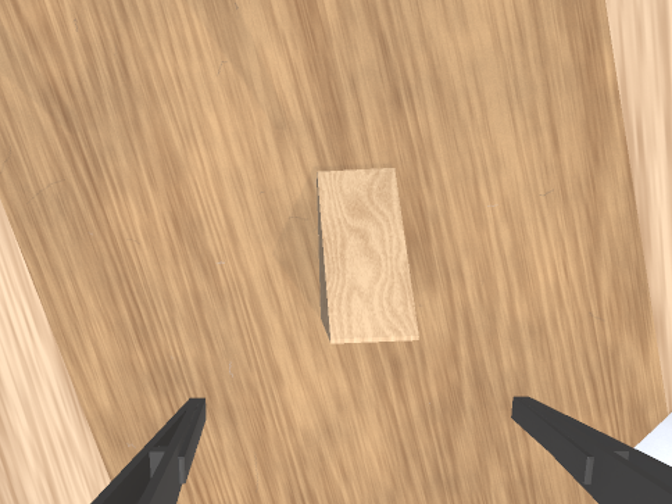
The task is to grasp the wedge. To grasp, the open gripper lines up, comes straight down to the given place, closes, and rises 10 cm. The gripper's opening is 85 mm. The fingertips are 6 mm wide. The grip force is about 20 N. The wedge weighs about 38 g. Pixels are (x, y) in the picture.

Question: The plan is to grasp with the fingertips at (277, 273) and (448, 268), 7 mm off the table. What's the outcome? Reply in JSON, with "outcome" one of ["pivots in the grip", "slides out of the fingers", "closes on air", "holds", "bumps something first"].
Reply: {"outcome": "holds"}
